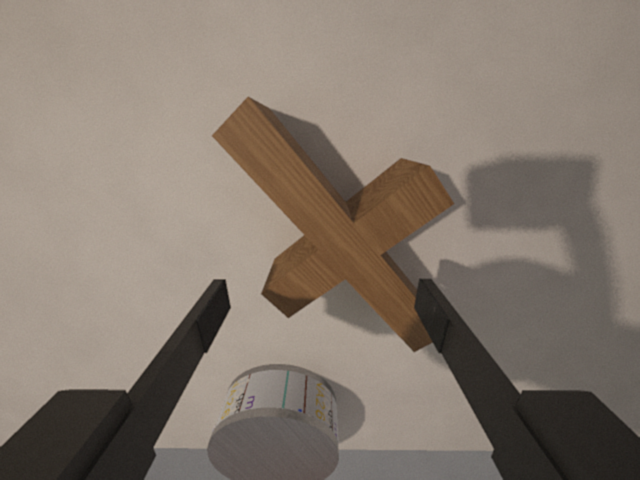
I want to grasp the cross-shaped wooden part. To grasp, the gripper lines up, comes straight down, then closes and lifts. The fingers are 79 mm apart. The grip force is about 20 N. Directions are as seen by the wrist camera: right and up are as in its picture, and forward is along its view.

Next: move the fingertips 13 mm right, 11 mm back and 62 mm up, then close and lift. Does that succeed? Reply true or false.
false

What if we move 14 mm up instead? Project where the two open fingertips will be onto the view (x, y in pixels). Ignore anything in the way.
[228, 259] and [416, 258]

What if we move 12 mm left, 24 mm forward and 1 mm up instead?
[223, 282] and [373, 281]

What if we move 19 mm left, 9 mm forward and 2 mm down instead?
[193, 293] and [366, 293]
